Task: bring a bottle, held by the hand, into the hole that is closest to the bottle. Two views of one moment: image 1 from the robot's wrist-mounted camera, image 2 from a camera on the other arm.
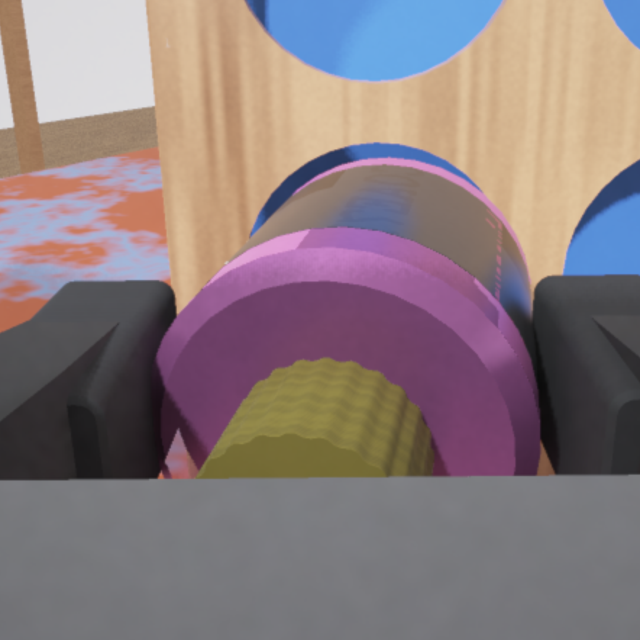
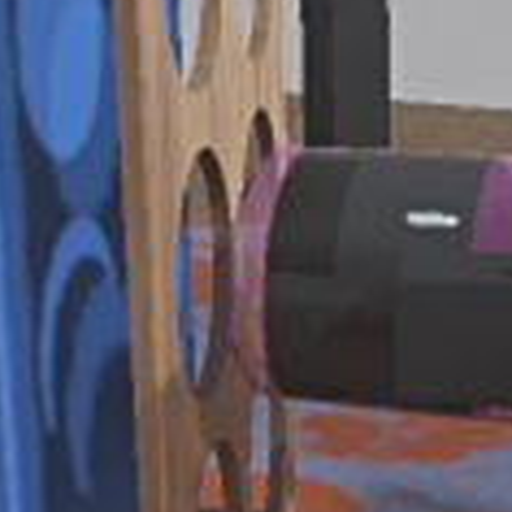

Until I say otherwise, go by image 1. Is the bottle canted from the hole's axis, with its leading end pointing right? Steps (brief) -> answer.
Leading end at [391, 291]
30 mm back along its center line: [349, 404]
If it were straight, that would be at [405, 399]
The difference has a component of 56.7 px left
At about 11.12 px/mm, that's 56.7 / 11.12 = 5.1 mm
Its rear end leans asin(5.1 / 30) = 10° that way, so its leading end points right
=> yes

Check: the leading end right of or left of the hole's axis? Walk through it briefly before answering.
Leading end at [391, 291], hole at [376, 276]
Gap along the axis ≈ 7.5 mm
Pushed straight in, it lands at [388, 272]
Its miss has a component of 12.2 px right
Scale that way ≈ 7.69 px/mm
Offset = 12.2 / 7.69 = 1.6 mm
=> right
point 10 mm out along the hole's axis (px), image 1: [379, 301]
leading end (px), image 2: [264, 270]
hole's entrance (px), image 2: [207, 275]
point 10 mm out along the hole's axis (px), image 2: [280, 276]
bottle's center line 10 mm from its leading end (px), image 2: [336, 275]
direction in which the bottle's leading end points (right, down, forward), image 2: [-0.94, -0.07, 0.33]
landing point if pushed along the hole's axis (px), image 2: [209, 269]

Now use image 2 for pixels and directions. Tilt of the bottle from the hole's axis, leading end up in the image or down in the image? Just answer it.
up

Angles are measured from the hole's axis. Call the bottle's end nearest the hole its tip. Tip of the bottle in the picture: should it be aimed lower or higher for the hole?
lower

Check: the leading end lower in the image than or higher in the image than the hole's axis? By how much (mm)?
0.8 mm higher

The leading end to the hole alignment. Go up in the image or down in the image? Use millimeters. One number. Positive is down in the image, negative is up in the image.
+0.8
